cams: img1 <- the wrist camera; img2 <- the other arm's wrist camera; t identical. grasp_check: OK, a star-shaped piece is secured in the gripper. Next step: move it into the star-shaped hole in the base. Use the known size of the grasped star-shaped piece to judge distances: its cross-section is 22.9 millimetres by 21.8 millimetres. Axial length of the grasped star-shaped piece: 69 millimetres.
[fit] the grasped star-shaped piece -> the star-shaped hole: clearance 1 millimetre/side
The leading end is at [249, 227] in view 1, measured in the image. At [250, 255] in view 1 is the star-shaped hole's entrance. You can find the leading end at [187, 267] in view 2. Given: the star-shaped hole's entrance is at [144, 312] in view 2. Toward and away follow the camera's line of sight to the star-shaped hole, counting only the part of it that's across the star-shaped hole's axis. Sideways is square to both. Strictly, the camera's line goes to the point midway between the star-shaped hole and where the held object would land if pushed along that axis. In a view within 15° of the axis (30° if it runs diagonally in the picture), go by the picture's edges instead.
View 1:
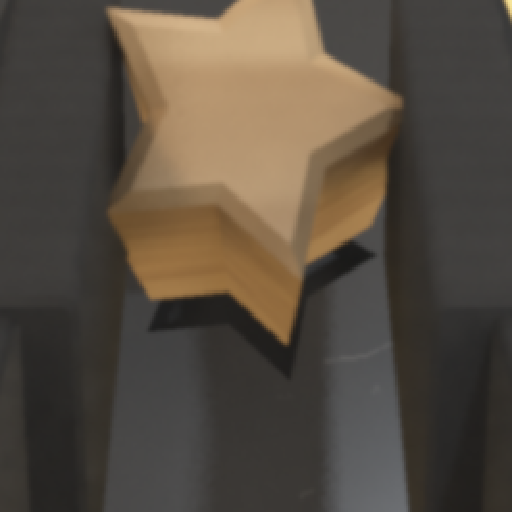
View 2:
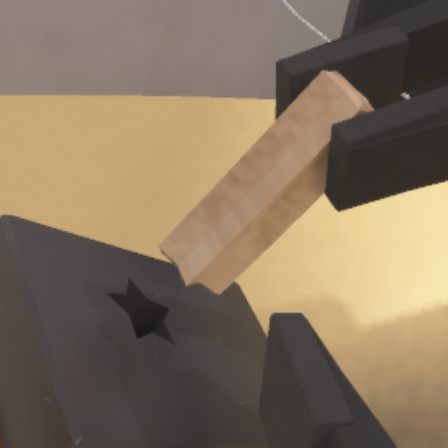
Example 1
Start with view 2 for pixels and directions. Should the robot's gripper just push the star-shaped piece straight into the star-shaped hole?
Yes. It's lined up and straight, so guide it straight in.
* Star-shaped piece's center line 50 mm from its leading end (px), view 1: [247, 149]
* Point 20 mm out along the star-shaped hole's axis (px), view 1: [249, 233]
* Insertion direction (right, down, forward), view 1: [0.00, 0.32, 0.95]
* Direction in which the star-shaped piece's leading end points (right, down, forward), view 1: [0.00, 0.32, 0.95]
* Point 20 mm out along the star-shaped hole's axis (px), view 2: [186, 269]
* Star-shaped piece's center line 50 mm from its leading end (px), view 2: [308, 143]
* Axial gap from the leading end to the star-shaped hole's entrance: 20.9 mm
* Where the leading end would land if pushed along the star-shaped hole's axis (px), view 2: [142, 312]
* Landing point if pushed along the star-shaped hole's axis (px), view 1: [250, 250]
